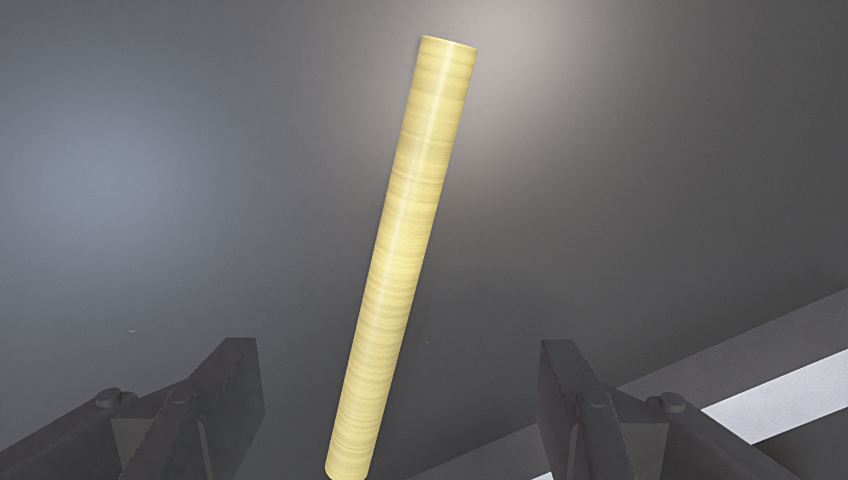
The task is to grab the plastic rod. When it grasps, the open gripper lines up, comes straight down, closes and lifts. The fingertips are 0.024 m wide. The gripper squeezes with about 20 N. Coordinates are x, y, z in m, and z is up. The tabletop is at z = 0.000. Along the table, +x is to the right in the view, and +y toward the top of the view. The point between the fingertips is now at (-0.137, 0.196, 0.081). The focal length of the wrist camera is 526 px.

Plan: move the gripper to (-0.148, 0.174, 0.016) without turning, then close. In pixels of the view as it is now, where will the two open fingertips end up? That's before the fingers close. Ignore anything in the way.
(291, 331) and (474, 332)

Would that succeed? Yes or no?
No

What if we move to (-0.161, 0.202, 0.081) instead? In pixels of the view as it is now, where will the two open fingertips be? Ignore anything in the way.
(166, 355) and (445, 356)
